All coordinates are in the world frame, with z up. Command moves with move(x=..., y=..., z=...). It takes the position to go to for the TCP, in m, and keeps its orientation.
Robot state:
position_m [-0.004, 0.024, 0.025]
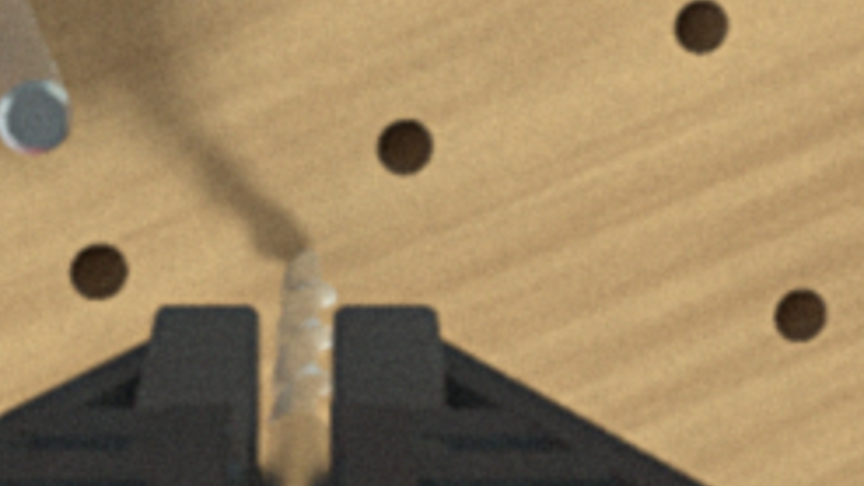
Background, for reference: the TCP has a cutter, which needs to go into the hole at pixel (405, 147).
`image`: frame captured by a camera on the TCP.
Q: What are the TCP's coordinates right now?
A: [-0.004, 0.024, 0.025]
